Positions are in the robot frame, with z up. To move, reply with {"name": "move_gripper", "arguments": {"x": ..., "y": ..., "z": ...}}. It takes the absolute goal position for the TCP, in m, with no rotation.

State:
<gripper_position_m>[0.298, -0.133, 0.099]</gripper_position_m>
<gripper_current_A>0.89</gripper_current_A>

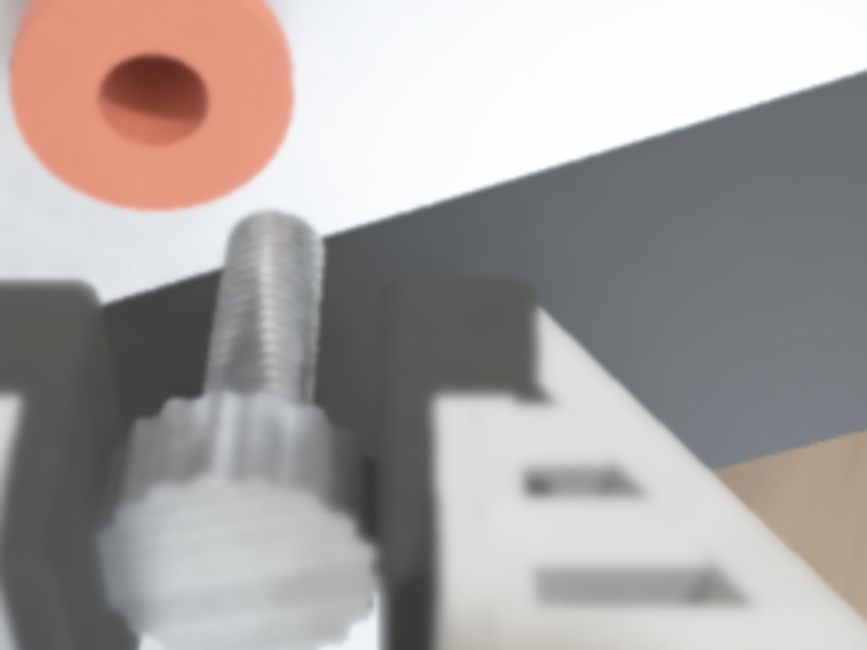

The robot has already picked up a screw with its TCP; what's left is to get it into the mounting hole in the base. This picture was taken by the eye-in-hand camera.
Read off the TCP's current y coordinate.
-0.133 m
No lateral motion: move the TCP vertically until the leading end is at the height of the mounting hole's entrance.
{"name": "move_gripper", "arguments": {"x": 0.298, "y": -0.133, "z": 0.089}}
